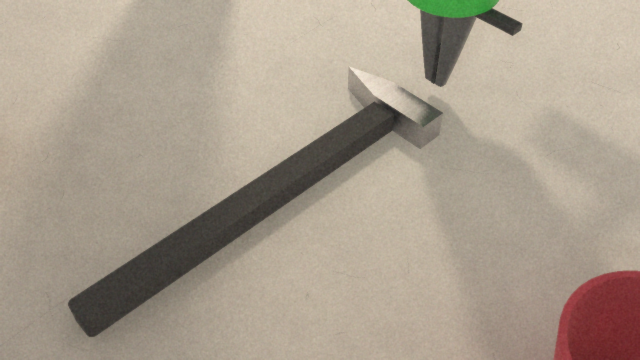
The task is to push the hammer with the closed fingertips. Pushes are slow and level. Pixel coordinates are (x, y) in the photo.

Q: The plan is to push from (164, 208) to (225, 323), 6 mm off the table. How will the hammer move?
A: It slides, and turns counterclockwise by about 20° (seen from above).
